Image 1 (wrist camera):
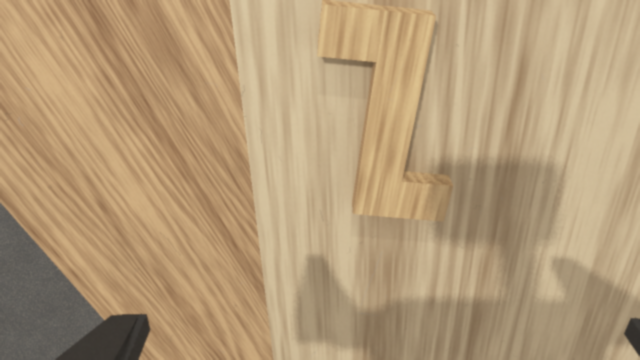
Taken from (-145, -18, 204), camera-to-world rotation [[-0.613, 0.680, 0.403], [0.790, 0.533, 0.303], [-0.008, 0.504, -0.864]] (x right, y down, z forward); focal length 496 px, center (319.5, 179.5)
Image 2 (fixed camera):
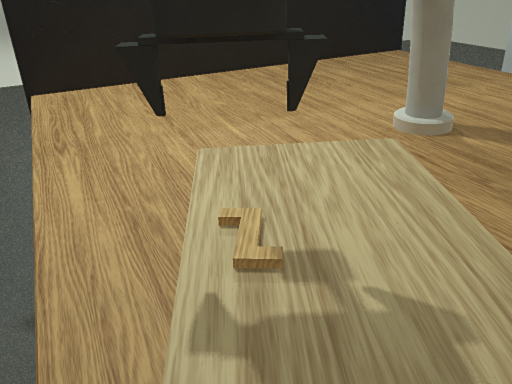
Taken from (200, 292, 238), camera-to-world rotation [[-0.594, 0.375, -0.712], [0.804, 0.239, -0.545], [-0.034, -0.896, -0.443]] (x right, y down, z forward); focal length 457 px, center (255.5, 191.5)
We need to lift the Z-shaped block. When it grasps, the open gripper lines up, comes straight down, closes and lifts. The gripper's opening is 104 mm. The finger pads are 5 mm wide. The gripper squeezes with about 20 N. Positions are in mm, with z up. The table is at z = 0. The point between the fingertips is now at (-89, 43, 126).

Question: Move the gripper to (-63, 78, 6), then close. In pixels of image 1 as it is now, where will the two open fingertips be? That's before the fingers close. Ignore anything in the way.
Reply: (266, 196) and (488, 197)

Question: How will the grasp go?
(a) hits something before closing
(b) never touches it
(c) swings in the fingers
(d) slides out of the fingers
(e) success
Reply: e
